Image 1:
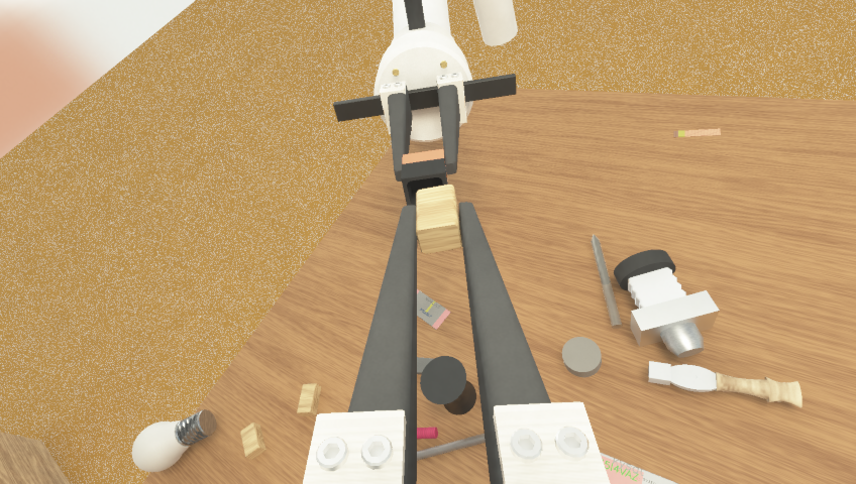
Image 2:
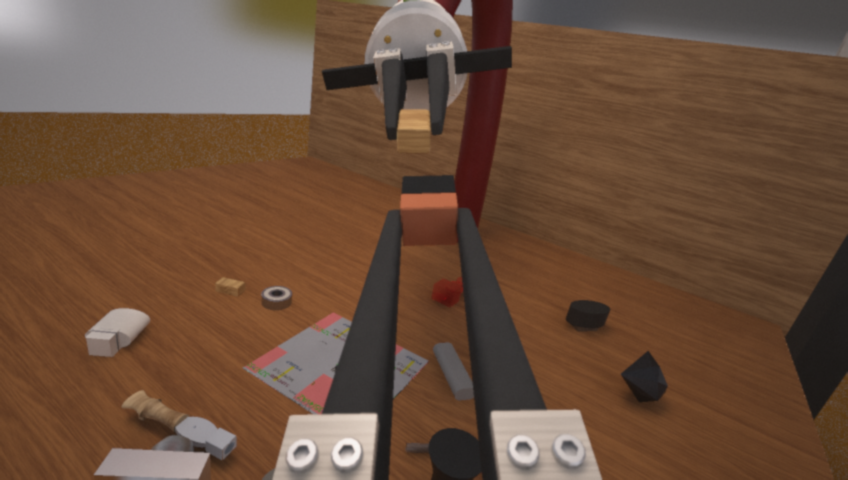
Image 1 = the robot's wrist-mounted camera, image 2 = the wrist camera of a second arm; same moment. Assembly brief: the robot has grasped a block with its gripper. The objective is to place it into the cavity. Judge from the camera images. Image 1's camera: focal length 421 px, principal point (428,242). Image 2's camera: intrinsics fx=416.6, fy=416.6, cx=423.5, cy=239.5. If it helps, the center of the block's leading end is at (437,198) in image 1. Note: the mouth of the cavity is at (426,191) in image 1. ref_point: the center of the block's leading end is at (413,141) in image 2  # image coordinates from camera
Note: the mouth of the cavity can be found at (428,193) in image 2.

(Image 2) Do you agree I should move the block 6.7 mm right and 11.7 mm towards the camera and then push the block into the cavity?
No. That move goes the wrong way. Turn the block 3° clockwise, as seen from its back end. Move the block 6.7 mm right and 11.7 mm away from the camera. Then slide it straight in.
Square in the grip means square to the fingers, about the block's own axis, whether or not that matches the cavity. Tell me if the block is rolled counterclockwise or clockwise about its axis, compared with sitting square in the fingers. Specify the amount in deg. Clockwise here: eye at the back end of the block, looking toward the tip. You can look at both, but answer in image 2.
Counterclockwise, 8°
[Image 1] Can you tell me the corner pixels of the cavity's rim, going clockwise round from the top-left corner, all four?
(405,181), (441,176), (445,201), (411,205)
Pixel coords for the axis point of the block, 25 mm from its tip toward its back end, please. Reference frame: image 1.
(439,236)
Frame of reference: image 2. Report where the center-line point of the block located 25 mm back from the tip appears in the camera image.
(414,122)
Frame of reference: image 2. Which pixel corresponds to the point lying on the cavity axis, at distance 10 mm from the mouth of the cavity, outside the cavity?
(428,182)
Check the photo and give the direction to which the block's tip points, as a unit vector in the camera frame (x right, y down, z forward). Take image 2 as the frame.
[0.00, 0.59, -0.81]
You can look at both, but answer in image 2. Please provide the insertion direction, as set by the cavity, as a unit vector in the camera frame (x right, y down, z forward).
[0.00, 0.60, -0.80]
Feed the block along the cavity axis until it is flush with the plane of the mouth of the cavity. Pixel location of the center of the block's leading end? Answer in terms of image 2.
(412,168)
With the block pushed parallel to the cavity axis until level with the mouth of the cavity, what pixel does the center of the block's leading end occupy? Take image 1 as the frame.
(435,167)
